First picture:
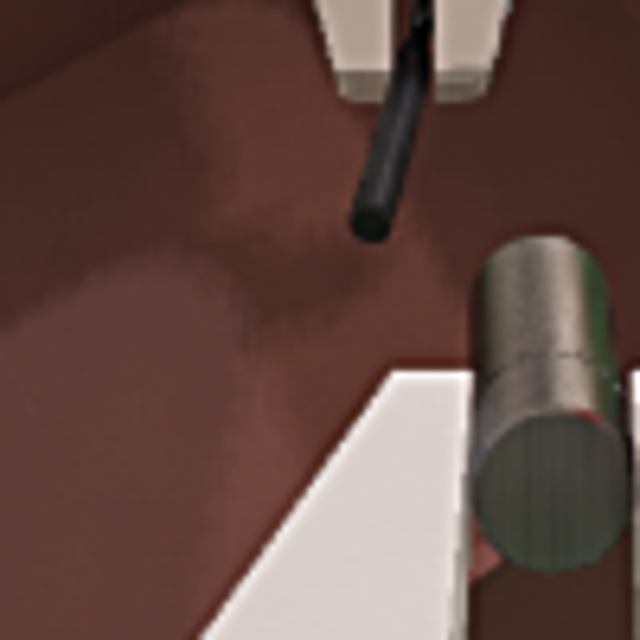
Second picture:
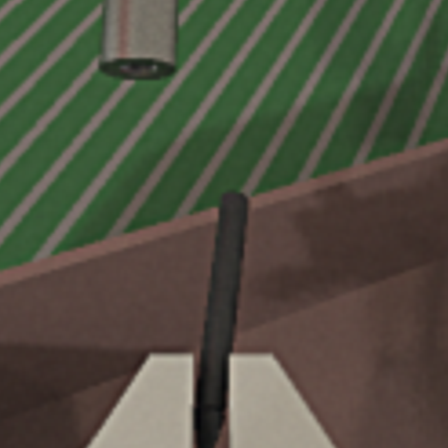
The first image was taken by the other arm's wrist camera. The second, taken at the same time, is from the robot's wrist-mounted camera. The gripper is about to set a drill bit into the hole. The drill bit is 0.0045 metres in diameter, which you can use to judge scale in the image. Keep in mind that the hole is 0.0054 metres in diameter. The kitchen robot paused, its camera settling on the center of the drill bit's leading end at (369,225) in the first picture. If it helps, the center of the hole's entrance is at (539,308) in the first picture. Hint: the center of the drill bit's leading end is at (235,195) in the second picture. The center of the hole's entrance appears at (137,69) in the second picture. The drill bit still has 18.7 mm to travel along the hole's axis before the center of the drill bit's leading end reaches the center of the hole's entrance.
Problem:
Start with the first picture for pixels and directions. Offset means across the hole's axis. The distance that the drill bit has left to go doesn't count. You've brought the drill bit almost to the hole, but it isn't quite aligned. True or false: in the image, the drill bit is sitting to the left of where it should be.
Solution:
True
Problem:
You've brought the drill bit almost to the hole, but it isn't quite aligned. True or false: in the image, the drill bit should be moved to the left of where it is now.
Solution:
False
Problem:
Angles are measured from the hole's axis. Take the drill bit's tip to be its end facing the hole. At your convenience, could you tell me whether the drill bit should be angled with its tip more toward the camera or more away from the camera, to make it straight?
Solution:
Toward
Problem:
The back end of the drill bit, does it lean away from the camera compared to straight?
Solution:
No
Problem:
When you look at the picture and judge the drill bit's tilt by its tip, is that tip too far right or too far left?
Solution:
The tip is too far left.
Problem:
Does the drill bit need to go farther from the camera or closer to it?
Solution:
Closer to the camera, by 2.3 mm.
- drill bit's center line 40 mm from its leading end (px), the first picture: (429,13)
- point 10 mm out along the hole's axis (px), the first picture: (534,246)
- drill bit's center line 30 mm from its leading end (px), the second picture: (208,424)
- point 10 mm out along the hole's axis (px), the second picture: (134,133)
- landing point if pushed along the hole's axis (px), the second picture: (234,73)
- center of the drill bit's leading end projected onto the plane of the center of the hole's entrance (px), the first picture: (359,339)
